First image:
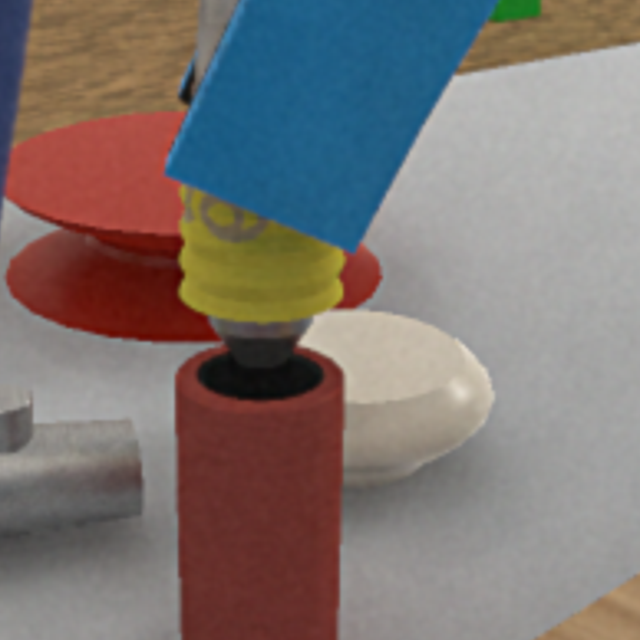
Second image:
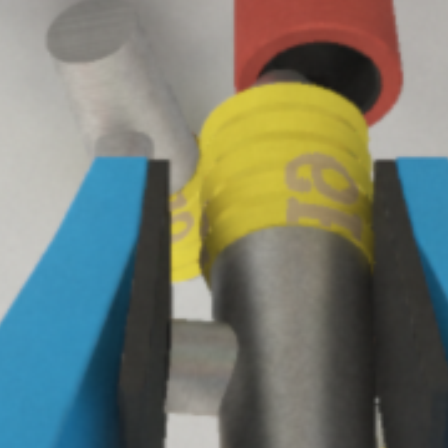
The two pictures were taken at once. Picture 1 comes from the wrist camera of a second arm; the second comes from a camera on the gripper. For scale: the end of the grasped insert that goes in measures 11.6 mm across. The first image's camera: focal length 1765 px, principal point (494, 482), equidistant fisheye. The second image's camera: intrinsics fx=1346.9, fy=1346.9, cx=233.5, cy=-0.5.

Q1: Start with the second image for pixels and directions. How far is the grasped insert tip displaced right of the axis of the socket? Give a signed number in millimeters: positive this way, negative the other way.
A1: -4.1

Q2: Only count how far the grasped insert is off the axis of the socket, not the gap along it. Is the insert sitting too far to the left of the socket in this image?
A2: Yes
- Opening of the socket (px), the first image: (260, 373)
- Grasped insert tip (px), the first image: (260, 357)
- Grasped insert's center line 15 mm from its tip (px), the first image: (262, 230)
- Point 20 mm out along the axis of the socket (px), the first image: (262, 200)
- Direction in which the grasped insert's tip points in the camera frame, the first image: [-0.07, 0.88, 0.47]
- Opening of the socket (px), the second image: (318, 87)
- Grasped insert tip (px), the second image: (282, 87)
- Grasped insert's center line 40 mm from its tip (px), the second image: (297, 414)
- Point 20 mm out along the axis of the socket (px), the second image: (328, 232)
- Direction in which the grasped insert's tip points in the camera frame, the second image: [-0.01, -0.67, 0.74]
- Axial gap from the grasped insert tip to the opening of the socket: 0.2 mm
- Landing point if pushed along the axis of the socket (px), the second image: (281, 86)
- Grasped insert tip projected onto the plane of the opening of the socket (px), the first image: (260, 358)
